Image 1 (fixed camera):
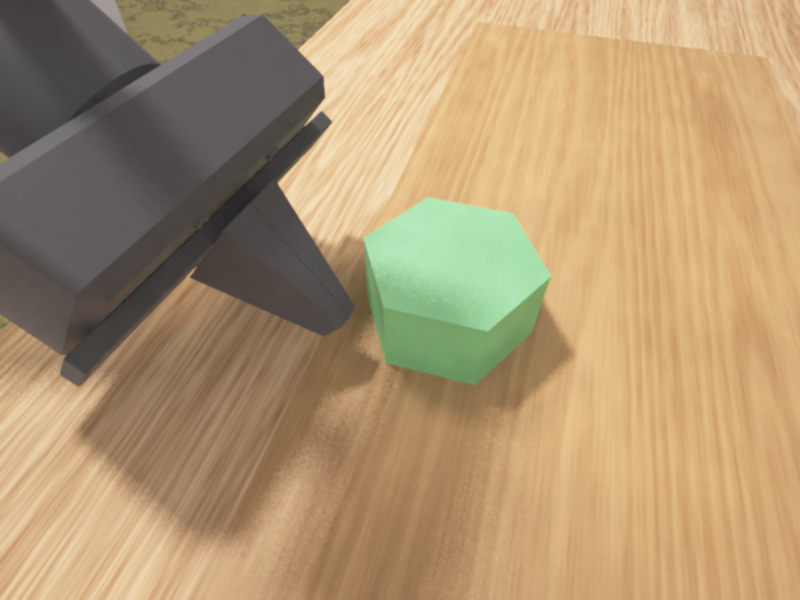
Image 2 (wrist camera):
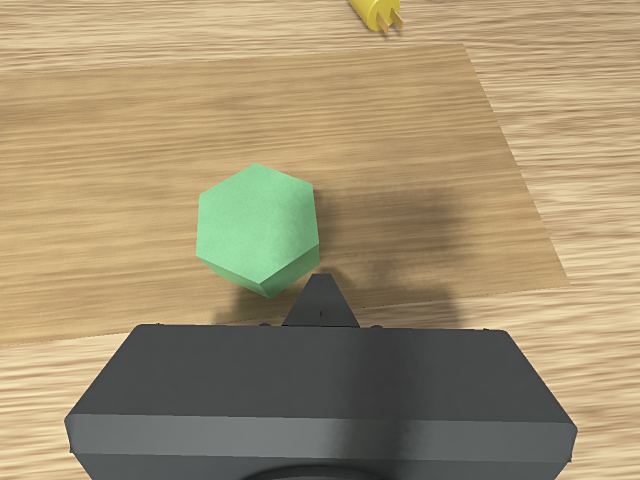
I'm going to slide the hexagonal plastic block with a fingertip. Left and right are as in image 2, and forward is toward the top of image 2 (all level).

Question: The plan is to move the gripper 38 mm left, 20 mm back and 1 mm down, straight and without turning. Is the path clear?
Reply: Yes

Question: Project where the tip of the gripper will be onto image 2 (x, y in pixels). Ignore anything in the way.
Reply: [242, 327]

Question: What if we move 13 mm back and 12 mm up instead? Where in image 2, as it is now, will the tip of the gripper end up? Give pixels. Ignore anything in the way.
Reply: [322, 306]
